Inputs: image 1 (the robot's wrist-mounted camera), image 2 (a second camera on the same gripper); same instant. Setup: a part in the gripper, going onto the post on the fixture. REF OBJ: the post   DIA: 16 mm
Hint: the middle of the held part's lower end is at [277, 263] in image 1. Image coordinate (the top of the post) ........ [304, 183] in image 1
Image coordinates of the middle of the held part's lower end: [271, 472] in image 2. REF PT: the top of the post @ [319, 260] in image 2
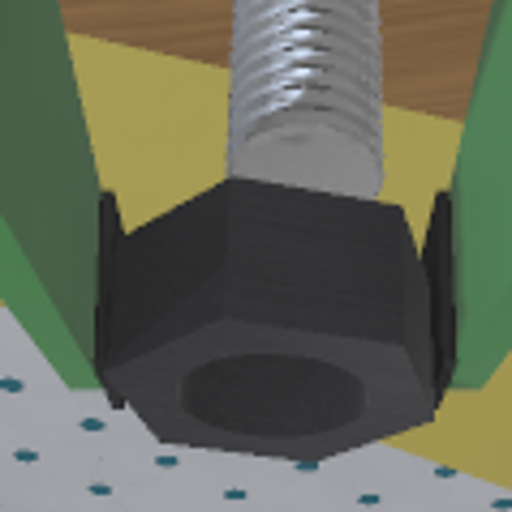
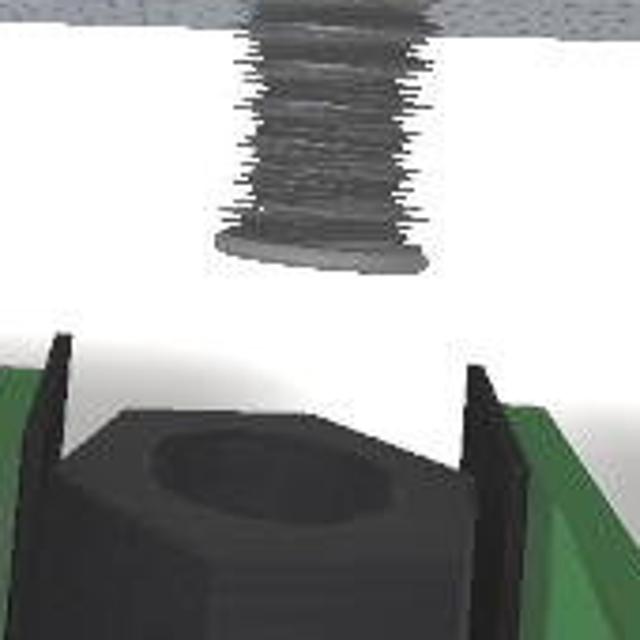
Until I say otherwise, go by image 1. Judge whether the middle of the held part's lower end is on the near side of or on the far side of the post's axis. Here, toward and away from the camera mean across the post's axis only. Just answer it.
near side
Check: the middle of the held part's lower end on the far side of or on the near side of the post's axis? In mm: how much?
near side, 4.1 mm
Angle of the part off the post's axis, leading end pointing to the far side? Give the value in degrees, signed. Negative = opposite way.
-5
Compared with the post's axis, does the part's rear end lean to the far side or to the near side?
far side
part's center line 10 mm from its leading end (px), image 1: [274, 360]
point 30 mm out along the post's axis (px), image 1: [302, 453]
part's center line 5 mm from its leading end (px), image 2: [263, 558]
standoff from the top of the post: 12.6 mm
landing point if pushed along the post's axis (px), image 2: [288, 263]
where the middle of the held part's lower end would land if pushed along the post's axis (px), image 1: [279, 155]
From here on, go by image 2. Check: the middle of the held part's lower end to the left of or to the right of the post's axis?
left
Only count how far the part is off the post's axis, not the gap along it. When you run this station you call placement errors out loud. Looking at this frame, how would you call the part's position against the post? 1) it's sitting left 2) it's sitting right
1
